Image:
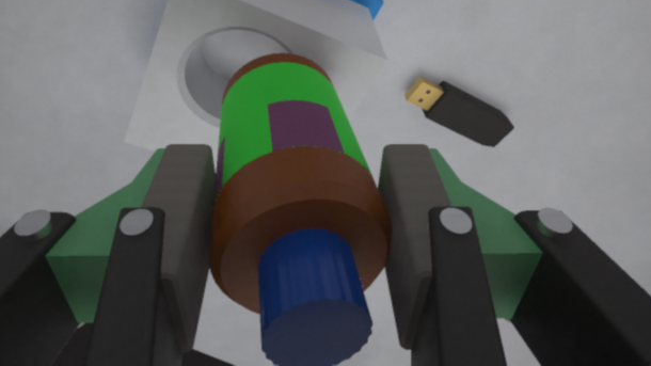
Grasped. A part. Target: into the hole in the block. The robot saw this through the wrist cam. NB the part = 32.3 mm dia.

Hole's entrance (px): [241, 83]
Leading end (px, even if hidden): [279, 101]
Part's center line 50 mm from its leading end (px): [302, 244]
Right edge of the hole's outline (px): [297, 91]
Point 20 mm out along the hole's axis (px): [231, 125]
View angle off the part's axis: 31°
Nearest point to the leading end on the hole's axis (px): [236, 105]
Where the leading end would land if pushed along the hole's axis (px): [280, 80]
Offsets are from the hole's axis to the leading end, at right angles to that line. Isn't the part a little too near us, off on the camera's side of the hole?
Yes
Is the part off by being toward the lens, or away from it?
Toward the lens, 3.3 mm.
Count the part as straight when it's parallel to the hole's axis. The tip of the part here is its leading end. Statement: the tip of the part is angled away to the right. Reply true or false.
false
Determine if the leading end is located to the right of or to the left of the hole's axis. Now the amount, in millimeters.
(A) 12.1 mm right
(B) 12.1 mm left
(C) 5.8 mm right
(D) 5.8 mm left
A
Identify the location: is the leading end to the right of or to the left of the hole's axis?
Right
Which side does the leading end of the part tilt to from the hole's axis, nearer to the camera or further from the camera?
Further
